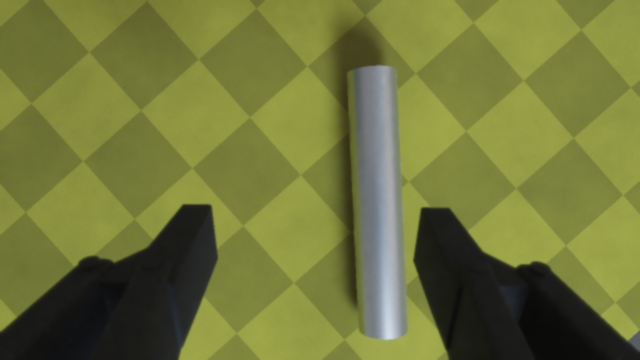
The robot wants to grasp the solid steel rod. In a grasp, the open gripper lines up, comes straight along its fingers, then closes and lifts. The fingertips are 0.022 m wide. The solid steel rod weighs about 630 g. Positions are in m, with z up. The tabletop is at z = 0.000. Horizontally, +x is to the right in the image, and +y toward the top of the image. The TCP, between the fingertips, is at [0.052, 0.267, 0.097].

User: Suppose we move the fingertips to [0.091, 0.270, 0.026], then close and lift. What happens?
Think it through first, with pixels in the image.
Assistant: Open fingertips: [326, 207] and [455, 209]
Their height above the table: 0.026 m
Way in: clear.
The fingers overlap it by 0.006 m from their tips.
They meet a corner or a slope.
That's too steep for friction to hold.
Answer: It slips out of the fingers as they lift.

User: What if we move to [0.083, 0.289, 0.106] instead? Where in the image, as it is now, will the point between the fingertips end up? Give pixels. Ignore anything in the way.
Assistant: [415, 169]

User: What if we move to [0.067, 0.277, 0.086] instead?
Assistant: [357, 202]
